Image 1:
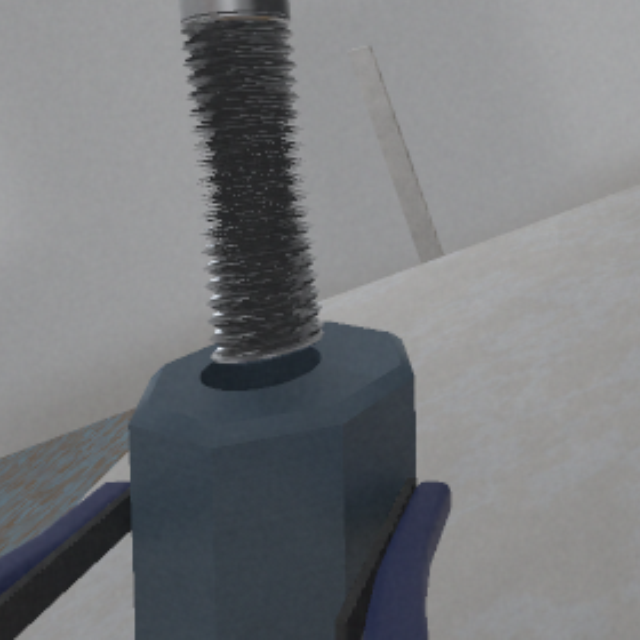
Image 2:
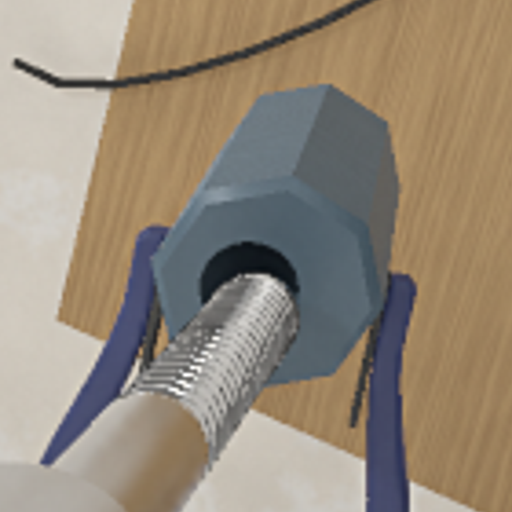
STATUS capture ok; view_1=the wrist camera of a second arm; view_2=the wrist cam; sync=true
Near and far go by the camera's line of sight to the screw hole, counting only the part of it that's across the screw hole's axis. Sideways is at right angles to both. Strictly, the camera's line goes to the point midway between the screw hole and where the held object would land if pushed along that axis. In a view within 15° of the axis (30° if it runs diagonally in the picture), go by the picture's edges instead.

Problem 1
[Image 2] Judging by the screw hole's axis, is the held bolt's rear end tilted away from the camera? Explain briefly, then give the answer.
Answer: If it were straight, the held bolt would be seen about 28° from end-on
It's seen about 24° from end-on
Its rear end leans 28 - 24 = 4° toward the camera, so its tip points away from the camera
Answer: No
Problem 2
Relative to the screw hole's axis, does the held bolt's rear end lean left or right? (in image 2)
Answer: Left
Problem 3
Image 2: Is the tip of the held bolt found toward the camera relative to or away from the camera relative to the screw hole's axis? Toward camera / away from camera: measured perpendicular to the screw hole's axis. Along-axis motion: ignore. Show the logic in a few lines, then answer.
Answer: Image 2: tip at (256, 316), screw hole at (249, 288)
Image 1: tip at (270, 348), screw hole at (262, 365)
Let g be the gap along the axis, d the offset away from image 2's camera, and s the offset to the right in image 2
s ≈ 3.7 mm
In image 2 it looks 4.9 mm out along the axis: 0.45 g + 0.89 d - 0.01 s = 4.9
In image 1 it looks 2.8 mm out along the axis: 0.93 g - 0.3 d - 0.21 s = 2.8
Solving: g = 4.8 mm, d = 3.1 mm
Answer: Away
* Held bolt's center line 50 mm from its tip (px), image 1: (244, 88)
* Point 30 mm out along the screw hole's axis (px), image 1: (259, 213)
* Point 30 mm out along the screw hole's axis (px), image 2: (221, 358)
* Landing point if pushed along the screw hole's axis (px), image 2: (260, 306)
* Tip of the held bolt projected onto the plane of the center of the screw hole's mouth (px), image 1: (270, 373)
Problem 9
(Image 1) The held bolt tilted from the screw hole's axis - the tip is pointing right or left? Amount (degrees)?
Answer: Right, 4°
